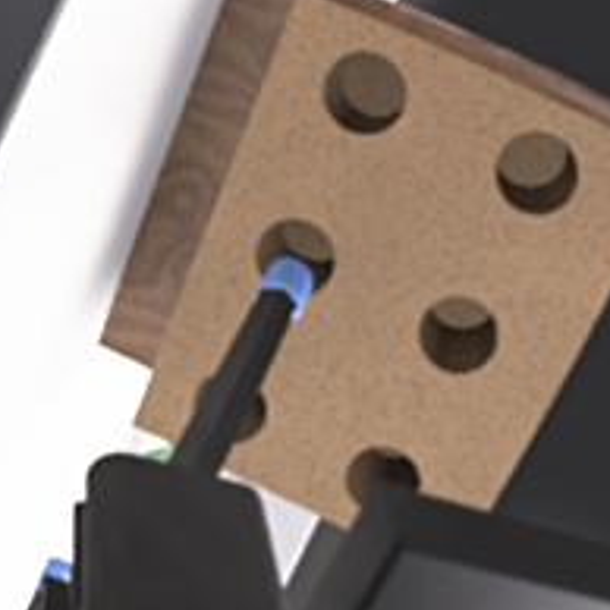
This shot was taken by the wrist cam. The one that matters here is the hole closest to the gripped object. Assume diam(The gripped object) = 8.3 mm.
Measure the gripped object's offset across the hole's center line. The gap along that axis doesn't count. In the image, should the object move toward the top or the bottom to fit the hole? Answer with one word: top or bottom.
top

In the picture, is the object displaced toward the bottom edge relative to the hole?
Yes

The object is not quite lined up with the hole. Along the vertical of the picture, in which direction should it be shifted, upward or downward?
Upward

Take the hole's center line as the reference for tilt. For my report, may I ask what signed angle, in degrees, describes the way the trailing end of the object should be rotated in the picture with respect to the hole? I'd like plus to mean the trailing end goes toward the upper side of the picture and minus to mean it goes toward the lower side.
+11.7°

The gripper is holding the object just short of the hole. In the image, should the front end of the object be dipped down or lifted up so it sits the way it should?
down

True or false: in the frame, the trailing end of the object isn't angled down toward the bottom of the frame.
False

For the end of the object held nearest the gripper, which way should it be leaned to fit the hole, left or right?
right

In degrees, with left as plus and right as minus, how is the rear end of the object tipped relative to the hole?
+2.5°

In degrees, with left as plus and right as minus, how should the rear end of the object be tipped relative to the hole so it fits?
-2.5°
